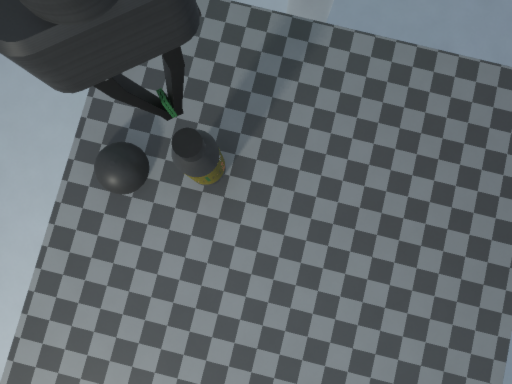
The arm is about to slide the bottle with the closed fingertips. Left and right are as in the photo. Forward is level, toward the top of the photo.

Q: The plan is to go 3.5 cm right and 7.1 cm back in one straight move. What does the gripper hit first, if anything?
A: The bottle
